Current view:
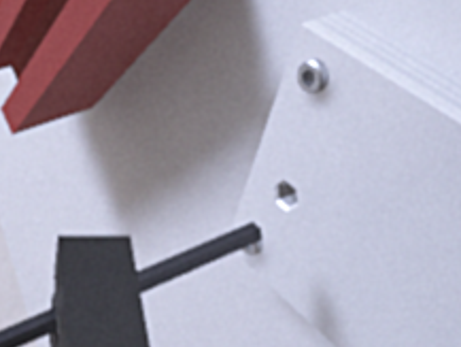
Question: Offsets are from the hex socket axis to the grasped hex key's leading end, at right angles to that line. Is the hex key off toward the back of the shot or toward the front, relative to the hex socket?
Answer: Toward the front
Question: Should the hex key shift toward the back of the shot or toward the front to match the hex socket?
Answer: Toward the back
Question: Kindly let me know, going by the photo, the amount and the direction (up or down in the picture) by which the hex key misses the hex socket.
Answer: Down, 3.6 mm
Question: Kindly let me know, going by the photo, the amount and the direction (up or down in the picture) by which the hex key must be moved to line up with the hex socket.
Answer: Up, 3.6 mm
